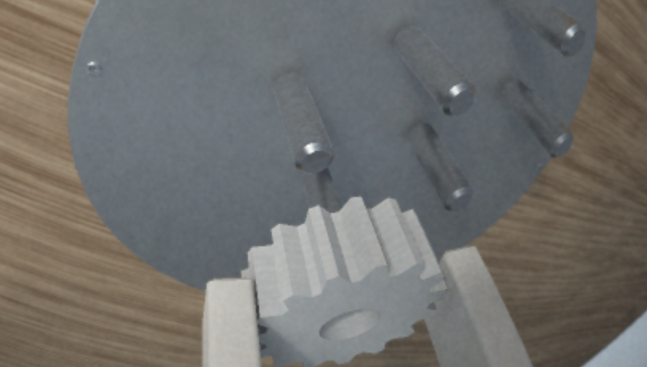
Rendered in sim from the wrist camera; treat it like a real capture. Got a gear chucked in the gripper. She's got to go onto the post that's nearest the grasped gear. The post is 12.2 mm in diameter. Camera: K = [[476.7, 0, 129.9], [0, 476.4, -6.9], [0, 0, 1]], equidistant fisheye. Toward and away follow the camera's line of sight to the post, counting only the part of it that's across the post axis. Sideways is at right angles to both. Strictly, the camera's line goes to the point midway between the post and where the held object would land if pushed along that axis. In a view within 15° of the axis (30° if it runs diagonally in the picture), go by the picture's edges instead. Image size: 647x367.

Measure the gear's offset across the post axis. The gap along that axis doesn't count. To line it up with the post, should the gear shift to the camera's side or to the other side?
the camera's side

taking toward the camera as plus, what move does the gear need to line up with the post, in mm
+3 mm

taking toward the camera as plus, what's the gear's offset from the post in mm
-3 mm

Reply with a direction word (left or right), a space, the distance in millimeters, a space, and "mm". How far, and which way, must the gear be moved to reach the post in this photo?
right 3 mm

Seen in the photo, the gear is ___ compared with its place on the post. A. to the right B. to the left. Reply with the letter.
B

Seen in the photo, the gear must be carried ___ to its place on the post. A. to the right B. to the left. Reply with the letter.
A
